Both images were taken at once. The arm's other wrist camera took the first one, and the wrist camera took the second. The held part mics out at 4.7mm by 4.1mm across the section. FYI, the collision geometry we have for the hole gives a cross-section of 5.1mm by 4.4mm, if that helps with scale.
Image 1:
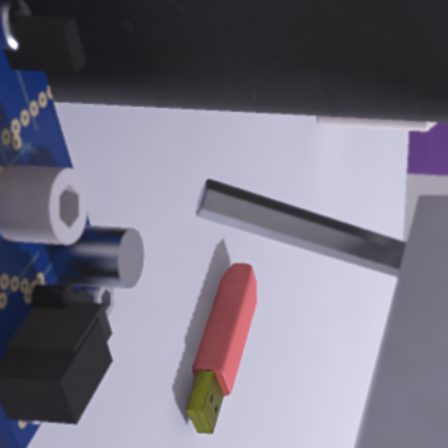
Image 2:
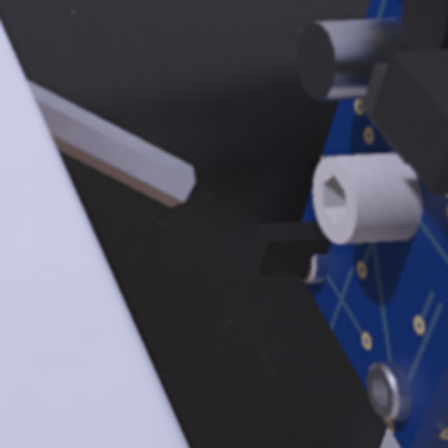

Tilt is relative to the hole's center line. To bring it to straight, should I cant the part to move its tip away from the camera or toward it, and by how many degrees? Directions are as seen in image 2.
Tip toward the camera, 9.6°
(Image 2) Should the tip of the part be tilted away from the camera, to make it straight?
No
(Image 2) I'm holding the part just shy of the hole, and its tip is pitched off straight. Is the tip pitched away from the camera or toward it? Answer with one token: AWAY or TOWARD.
AWAY
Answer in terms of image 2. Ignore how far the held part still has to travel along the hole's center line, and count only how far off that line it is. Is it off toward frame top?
Yes
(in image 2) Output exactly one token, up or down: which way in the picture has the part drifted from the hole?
up
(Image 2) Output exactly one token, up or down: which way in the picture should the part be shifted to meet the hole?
down
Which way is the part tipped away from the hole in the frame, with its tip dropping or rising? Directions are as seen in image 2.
dropping
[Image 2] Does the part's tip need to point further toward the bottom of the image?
No
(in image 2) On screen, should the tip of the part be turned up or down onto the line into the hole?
up
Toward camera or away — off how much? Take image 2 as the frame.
2.5 mm away from the camera.
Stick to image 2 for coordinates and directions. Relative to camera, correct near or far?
Near
